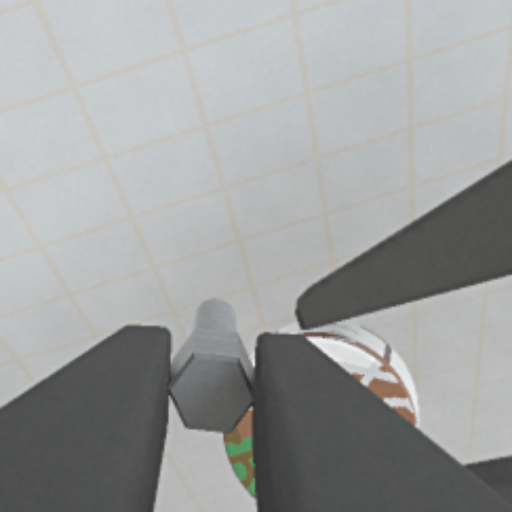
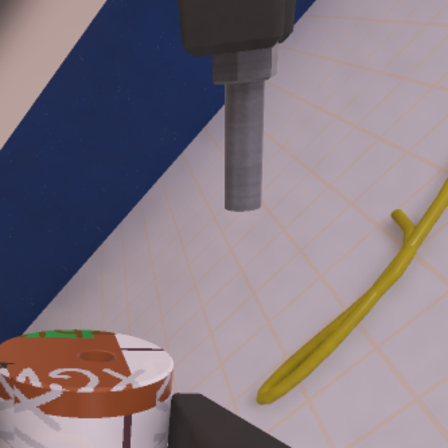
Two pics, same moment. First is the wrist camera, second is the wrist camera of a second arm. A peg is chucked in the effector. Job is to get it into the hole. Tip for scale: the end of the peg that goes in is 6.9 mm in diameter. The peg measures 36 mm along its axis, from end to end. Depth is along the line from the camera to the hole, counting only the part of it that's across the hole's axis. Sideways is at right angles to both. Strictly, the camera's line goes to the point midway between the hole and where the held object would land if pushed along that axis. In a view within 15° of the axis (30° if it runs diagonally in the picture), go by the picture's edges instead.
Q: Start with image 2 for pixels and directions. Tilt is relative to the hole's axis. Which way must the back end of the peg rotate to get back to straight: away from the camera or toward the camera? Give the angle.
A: Away from the camera, 10.7°
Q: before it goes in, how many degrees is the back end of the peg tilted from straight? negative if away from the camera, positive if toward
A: +10.7°
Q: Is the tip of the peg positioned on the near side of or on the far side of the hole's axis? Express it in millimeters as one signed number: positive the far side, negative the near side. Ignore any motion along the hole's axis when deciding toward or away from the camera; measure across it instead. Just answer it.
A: 8
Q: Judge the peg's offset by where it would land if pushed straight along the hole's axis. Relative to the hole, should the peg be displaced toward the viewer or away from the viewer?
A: Toward the viewer
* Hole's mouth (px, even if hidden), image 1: [313, 418]
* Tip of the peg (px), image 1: [215, 319]
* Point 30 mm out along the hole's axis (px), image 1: [293, 473]
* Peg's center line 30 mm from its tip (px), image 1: [212, 380]
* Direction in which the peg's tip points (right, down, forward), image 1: [0.07, -0.13, 0.99]
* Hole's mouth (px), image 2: [96, 355]
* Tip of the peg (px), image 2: [242, 206]
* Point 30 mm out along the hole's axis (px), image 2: [102, 209]
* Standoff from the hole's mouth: 31 mm
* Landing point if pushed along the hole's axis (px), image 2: [227, 354]
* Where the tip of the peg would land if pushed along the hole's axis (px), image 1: [248, 288]
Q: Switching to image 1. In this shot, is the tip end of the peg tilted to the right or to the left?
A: It's tilted to the left.
